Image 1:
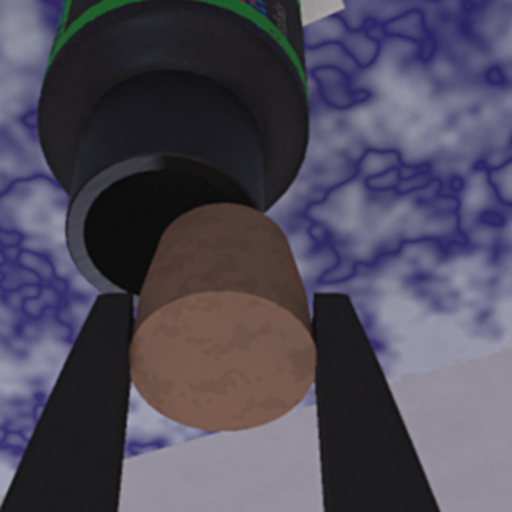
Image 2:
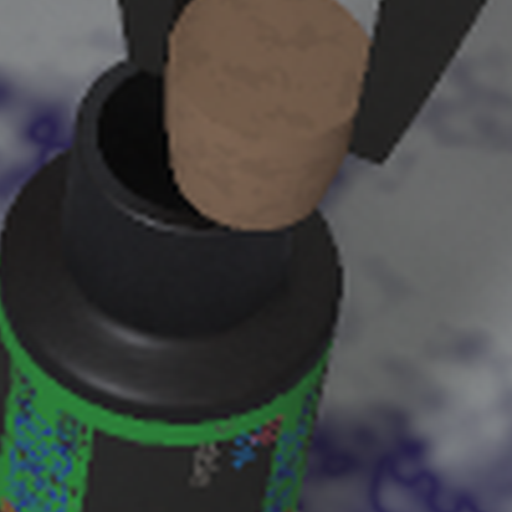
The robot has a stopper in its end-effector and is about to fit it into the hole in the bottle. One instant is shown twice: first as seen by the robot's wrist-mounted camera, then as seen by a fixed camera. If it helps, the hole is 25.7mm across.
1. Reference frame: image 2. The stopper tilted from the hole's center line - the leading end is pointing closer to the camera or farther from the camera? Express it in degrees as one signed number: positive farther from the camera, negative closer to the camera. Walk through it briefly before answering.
If it were straight, the stopper would be seen about 36° from end-on
It's seen about 36° from end-on
Its back end leans 36 - 36 = 0°
Answer: 0

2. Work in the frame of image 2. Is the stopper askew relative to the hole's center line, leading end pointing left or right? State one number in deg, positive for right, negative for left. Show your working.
Leading end at (250, 165)
20 mm back along its center line: (267, 78)
If it were straight, that would be at (266, 78)
The difference has a component of 0.3 px right
At about 7.73 px/mm, that's 0.3 / 7.73 = 0.0 mm
Its back end leans asin(0.0 / 20) = 0° that way
Answer: 0

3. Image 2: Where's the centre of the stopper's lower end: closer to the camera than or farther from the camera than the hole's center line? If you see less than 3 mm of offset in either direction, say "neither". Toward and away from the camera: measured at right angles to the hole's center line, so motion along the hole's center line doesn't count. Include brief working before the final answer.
Image 2: leading end at (250, 165), hole at (191, 136)
Image 1: leading end at (224, 258), hole at (164, 237)
Let g be the gap along the axis, d the offset away from image 2's camera, and s the offset to the right in image 2
s ≈ 8.5 mm
In image 2 it looks -2.5 mm out along the axis: 0.59 g + 0.81 d - 0.01 s = -2.5
In image 1 it looks 2.5 mm out along the axis: 0.6 g - 0.75 d - 0.28 s = 2.5
Solving: g = 2.3 mm, d = -4.7 mm
Answer: closer
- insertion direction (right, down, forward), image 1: [0.00, -0.61, 0.79]
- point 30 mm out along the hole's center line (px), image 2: (213, 4)
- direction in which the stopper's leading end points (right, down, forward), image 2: [0.05, 0.64, 0.77]
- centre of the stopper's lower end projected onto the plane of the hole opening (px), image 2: (248, 175)
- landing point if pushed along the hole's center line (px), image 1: (224, 249)

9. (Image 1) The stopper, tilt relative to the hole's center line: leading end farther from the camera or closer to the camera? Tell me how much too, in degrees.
0°
